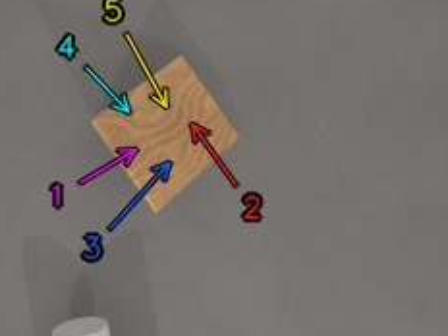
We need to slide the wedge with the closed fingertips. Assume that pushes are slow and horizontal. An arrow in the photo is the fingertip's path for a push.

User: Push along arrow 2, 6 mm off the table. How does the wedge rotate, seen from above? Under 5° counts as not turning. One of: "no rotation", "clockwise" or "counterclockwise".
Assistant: counterclockwise
